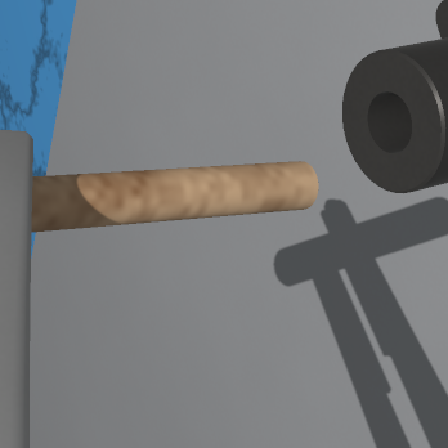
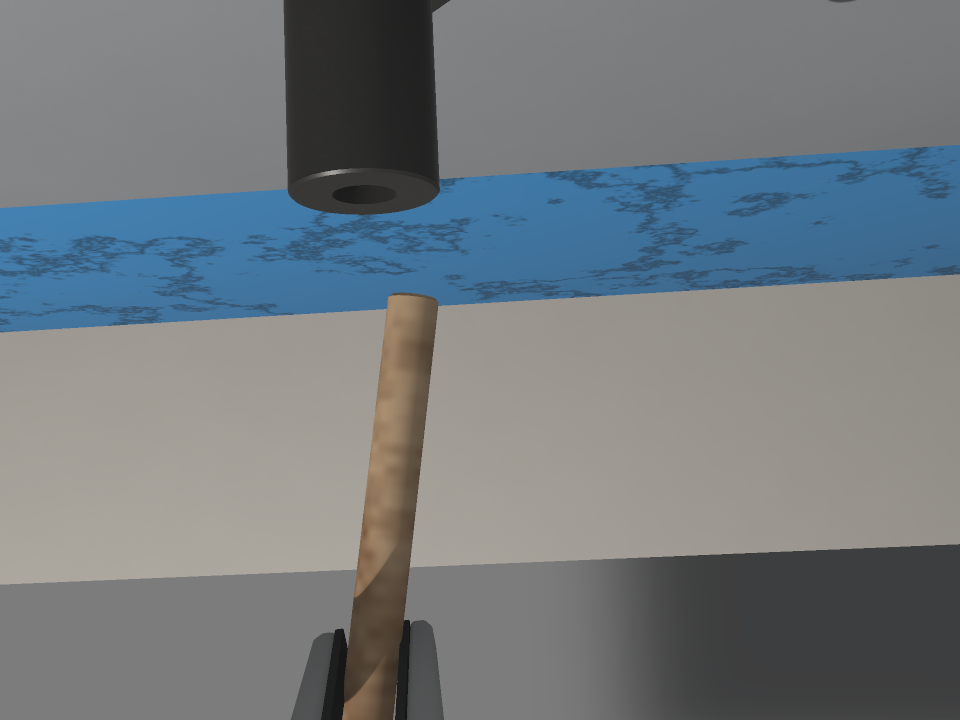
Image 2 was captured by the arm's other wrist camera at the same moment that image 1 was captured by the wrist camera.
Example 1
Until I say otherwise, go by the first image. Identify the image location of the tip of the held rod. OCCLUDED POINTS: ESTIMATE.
(303, 185)
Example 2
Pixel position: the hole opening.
(389, 122)
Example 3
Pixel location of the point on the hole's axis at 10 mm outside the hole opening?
(334, 134)
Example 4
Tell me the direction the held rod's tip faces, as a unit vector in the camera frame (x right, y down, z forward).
[0.84, -0.07, 0.54]
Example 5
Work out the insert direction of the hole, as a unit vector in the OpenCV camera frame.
[0.86, -0.20, 0.46]
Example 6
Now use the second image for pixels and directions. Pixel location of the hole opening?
(364, 194)
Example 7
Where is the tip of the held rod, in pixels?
(413, 296)
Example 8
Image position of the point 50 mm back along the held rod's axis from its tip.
(370, 687)
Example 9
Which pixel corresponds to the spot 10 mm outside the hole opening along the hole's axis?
(366, 267)
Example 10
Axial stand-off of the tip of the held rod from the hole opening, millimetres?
14.7 mm
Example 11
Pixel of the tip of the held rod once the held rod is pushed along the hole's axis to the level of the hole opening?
(409, 188)
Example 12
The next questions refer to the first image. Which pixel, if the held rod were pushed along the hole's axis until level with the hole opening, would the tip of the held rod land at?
(383, 166)
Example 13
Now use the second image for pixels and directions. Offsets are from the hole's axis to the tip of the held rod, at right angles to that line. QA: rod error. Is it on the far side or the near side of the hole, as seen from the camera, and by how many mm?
Near side, 2.6 mm
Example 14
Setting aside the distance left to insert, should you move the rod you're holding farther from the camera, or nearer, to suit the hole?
Farther
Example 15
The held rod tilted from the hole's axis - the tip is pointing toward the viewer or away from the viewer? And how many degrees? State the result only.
toward, 2°
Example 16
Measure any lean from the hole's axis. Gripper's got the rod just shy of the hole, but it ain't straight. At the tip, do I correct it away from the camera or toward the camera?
Away
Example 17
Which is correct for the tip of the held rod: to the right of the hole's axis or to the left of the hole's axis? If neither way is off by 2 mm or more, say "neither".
right
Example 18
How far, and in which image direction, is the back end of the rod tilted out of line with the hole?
8° to the left
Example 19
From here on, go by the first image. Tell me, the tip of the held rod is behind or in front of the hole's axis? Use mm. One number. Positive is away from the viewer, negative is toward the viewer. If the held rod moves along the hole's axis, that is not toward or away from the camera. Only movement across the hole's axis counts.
3.1
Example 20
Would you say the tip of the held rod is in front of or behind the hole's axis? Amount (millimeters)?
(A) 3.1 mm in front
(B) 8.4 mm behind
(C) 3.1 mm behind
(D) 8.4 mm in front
C
